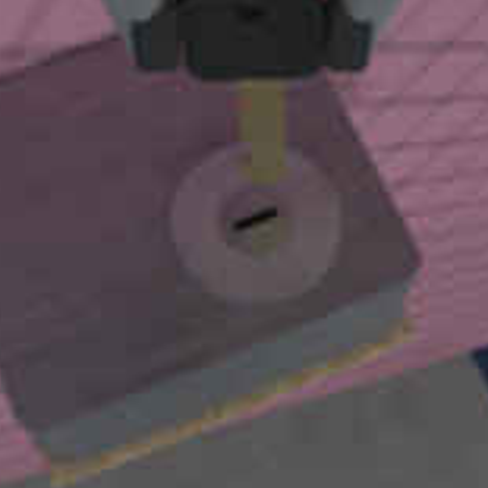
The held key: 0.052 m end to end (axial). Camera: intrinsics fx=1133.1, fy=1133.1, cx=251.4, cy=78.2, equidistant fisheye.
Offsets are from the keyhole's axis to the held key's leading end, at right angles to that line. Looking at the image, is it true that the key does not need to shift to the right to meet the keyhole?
Yes
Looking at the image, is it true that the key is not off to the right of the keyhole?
No
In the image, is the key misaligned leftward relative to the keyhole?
No
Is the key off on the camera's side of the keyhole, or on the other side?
the other side
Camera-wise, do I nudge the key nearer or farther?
nearer
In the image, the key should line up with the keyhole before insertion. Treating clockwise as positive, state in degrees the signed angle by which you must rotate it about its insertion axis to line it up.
-23.7°
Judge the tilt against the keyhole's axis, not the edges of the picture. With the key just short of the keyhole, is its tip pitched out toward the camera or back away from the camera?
Out toward the camera
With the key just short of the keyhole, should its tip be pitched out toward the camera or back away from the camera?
Back away from the camera
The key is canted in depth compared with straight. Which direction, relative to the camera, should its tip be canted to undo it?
Away from the camera
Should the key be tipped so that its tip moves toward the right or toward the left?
Its tip should move toward the left.
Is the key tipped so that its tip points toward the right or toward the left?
Its tip points toward the right.
